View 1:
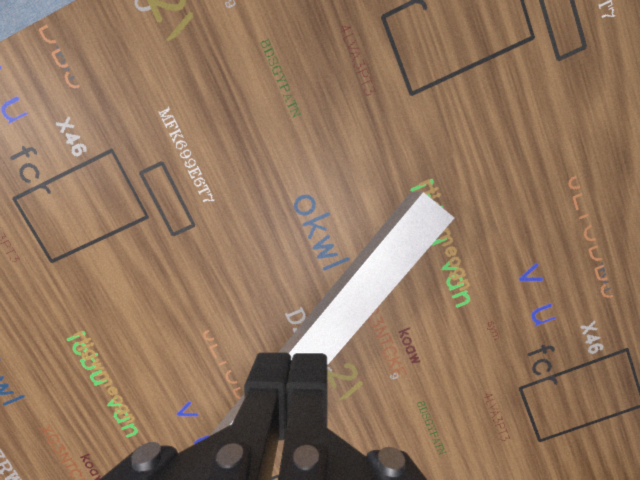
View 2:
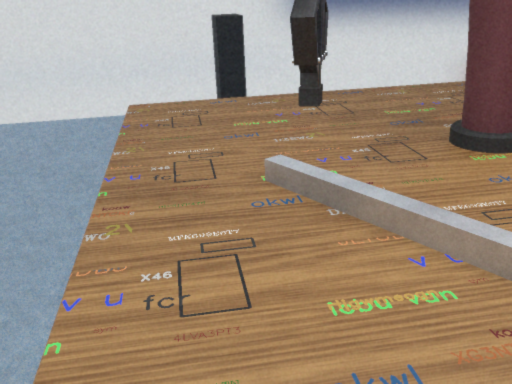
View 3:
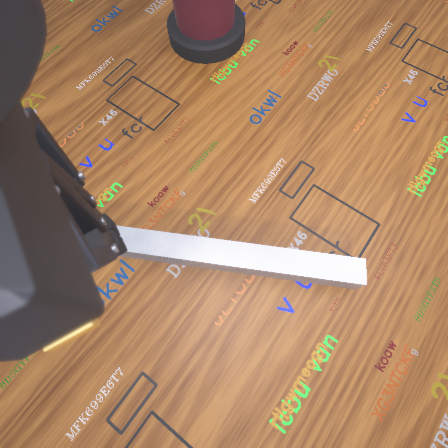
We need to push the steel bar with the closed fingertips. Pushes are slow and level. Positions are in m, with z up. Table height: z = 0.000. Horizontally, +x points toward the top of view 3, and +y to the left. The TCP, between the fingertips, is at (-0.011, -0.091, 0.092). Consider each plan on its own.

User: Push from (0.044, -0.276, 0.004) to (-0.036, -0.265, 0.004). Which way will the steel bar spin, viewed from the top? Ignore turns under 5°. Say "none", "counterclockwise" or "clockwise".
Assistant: clockwise

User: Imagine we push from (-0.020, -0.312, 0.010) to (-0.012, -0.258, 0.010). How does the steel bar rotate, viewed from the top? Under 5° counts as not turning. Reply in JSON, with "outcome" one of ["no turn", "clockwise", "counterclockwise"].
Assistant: {"outcome": "no turn"}

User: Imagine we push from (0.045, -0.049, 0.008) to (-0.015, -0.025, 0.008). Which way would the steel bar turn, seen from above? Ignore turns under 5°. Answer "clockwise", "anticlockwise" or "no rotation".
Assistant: anticlockwise

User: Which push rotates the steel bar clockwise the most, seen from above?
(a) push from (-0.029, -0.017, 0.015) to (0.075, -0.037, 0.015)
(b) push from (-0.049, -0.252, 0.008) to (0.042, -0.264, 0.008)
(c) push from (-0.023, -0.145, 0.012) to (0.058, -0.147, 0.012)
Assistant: (a)

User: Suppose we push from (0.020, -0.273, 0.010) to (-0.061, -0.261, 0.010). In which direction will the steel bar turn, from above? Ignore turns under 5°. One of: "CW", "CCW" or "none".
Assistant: CW

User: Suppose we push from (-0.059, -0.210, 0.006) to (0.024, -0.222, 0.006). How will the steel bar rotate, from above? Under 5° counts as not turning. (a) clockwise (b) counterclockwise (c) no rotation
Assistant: b
